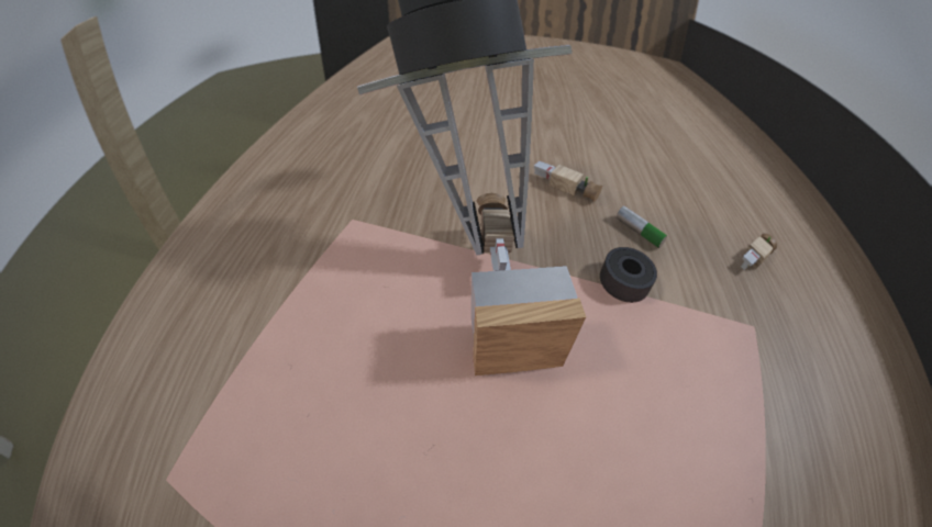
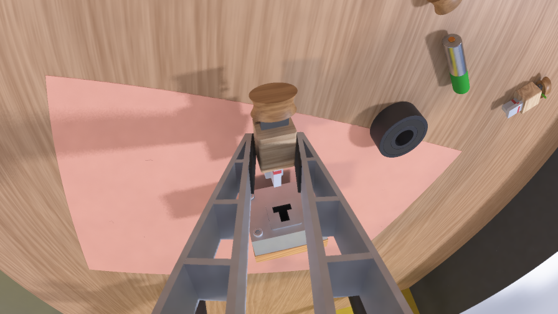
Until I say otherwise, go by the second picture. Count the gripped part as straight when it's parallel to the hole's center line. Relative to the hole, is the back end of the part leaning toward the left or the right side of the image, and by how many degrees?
Toward the right side, 2 degrees

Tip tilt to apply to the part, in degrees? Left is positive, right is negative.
-2°

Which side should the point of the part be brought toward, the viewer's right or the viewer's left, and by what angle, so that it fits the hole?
The viewer's right, 2°

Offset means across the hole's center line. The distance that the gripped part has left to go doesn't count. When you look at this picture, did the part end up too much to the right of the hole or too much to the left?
left

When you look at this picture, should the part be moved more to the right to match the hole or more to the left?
right

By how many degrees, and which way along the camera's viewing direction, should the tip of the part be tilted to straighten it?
2° toward the camera

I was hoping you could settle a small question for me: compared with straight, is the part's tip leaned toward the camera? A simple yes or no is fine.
No

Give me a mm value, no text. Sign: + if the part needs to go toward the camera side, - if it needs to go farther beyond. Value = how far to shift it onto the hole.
11
